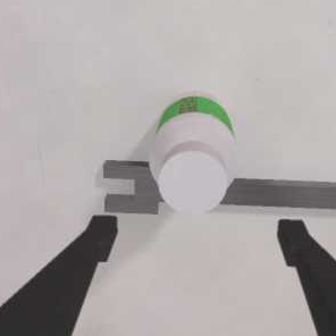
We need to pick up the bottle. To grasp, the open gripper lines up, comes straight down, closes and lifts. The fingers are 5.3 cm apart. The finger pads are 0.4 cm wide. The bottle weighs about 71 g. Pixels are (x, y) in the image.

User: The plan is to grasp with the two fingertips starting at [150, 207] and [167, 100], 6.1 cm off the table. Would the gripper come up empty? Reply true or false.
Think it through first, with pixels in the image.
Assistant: Way in: clear.
The fingers overlap it by 0.9 cm from their tips.
They meet a corner or a slope.
That's too steep for friction to hold.
Answer: true
